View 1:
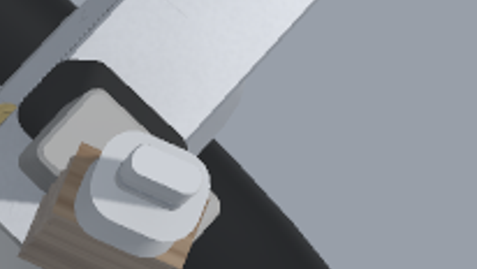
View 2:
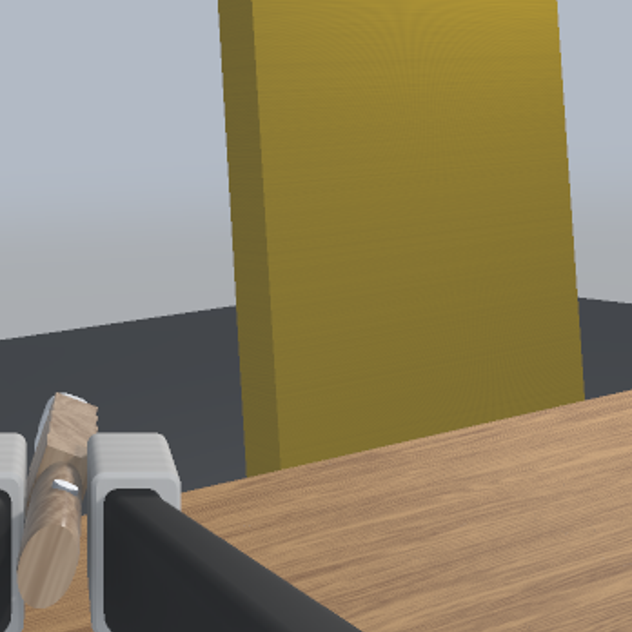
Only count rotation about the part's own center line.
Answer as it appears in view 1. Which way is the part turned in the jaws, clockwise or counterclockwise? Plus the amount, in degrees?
Counterclockwise, 19°
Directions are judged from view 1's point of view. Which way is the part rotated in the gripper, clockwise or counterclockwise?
Counterclockwise
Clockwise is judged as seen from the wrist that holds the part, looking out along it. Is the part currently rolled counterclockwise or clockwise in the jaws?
Clockwise
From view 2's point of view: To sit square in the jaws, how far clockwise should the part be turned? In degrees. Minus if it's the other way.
-19
